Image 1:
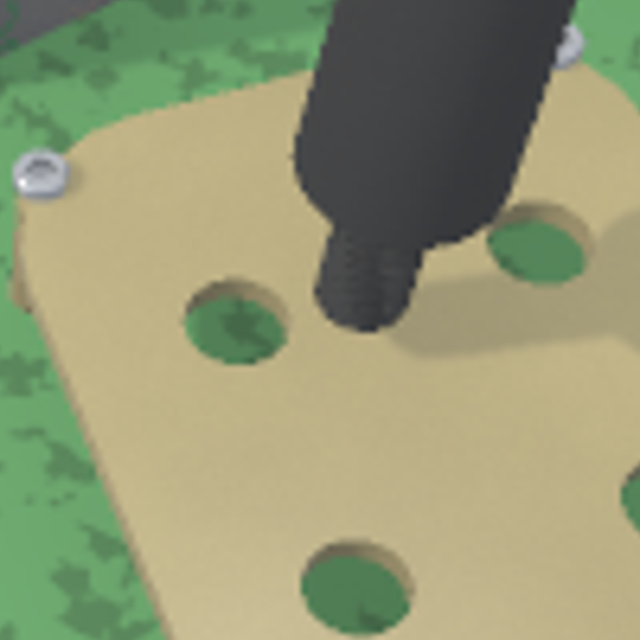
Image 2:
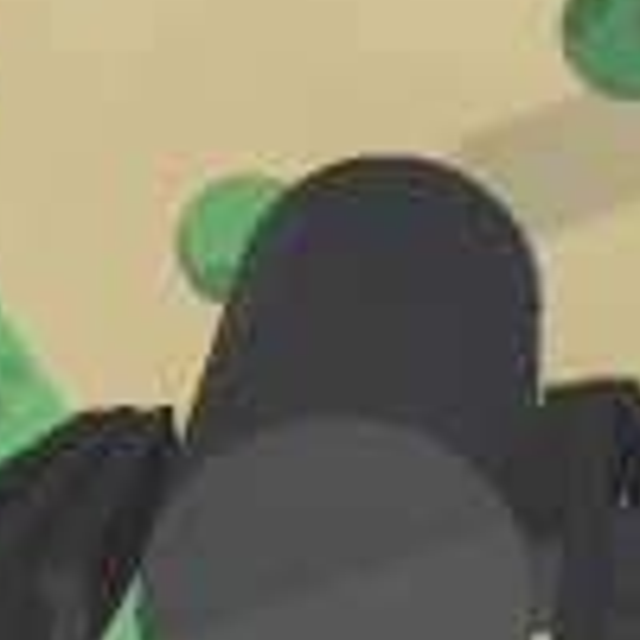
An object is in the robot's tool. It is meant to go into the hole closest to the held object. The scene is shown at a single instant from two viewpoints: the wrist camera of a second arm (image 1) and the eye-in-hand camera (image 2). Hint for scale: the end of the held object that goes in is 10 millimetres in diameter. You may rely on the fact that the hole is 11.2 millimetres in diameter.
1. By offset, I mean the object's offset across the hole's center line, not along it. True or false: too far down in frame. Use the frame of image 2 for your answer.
False
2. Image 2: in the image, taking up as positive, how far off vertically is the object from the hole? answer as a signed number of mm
+1.2 mm
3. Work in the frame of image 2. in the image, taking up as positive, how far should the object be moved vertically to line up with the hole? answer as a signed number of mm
-1.2 mm
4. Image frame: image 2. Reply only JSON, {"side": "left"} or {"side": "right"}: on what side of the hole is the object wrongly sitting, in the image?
{"side": "right"}
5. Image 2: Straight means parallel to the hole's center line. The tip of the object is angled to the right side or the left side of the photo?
It is angled to the left side.
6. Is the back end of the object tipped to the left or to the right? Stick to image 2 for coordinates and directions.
right
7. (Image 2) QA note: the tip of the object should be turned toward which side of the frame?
Right
